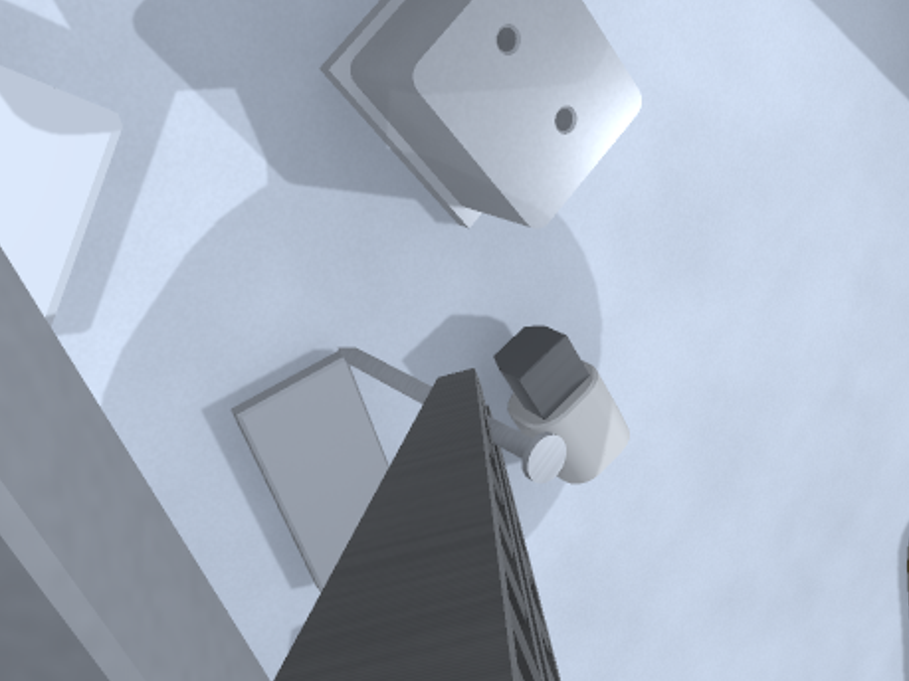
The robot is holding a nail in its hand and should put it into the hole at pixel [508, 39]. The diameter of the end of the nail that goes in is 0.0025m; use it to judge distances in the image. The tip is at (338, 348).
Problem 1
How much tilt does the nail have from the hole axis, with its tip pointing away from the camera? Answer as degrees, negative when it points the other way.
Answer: -5

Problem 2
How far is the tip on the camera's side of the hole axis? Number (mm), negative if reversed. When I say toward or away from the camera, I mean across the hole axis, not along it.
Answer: 17.4

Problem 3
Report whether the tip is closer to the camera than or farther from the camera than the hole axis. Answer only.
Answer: closer
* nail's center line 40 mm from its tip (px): (523, 446)
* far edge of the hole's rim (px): (517, 43)
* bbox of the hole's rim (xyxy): [498, 27, 518, 52]
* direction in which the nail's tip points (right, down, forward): [-0.61, -0.27, 0.74]
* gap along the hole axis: 6.6 mm
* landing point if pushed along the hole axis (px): (320, 336)
